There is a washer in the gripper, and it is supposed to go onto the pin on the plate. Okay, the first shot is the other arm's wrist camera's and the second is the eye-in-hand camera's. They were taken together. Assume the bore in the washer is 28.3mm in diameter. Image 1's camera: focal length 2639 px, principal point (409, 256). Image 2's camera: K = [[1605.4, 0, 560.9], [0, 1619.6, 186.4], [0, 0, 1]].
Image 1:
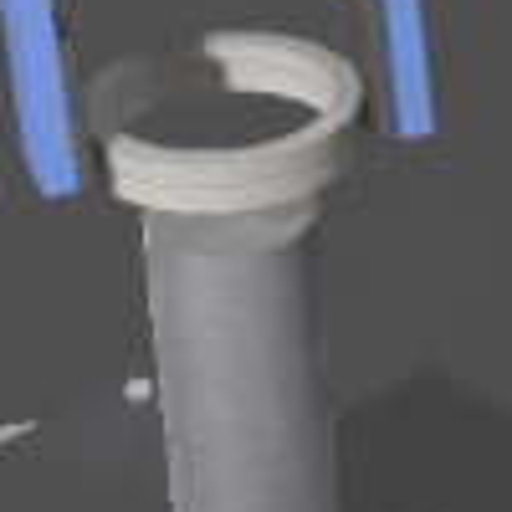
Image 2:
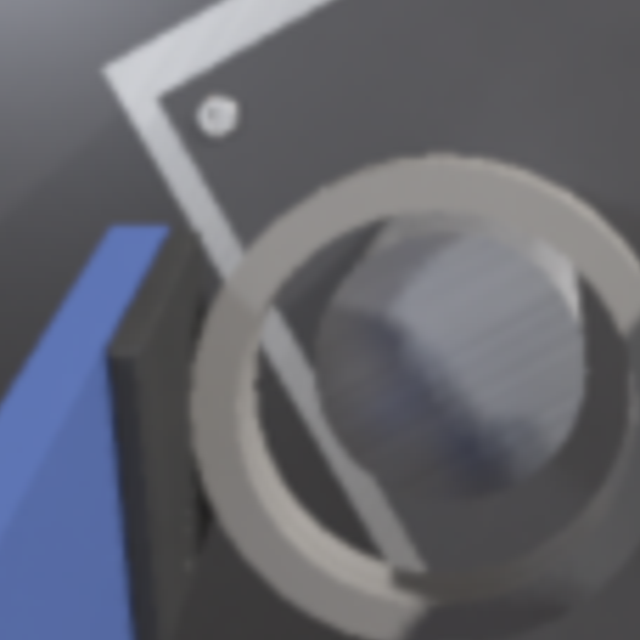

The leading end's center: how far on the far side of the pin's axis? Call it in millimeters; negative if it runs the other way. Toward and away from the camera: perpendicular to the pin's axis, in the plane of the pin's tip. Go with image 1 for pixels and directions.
-0.7

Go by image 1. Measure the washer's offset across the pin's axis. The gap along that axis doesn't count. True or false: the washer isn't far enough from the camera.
True

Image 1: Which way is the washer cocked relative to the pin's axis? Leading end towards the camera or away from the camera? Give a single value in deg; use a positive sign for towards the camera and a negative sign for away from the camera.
0
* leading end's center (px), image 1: (223, 143)
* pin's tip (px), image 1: (229, 211)
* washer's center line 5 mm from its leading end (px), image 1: (220, 107)
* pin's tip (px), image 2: (449, 368)
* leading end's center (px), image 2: (443, 388)
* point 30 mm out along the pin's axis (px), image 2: (422, 475)
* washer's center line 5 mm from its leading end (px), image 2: (438, 404)
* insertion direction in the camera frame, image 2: [-0.01, -0.11, 0.99]
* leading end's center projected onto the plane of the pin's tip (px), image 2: (450, 359)
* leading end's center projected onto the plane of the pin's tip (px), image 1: (229, 214)

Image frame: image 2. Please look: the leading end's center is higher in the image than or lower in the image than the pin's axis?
higher
